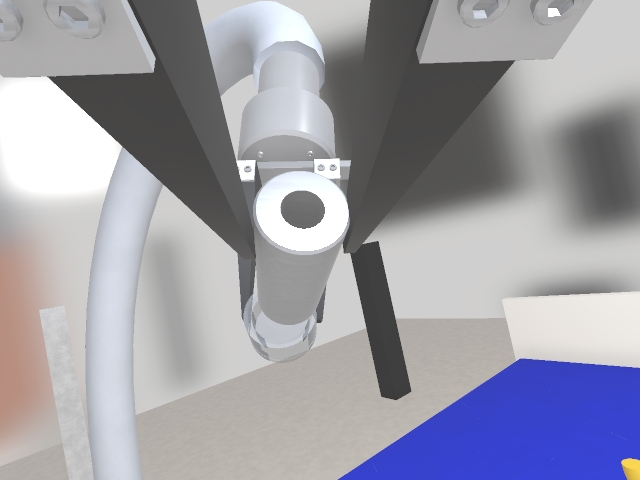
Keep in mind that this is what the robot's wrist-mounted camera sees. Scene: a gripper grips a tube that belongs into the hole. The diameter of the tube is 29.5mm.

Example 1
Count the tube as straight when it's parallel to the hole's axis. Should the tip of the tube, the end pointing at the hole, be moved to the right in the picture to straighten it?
Yes
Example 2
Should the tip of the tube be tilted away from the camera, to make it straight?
No
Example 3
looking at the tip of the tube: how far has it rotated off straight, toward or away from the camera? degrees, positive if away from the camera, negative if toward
+10°
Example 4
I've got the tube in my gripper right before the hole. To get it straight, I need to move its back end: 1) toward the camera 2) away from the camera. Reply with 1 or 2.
2
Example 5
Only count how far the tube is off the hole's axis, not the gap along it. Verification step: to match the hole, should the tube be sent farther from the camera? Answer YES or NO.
YES
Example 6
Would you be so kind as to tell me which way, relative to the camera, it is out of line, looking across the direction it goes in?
Toward the camera
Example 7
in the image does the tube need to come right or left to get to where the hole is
left
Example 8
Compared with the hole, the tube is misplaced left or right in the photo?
Right
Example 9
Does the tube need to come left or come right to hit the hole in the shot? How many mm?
Left, 6.0 mm
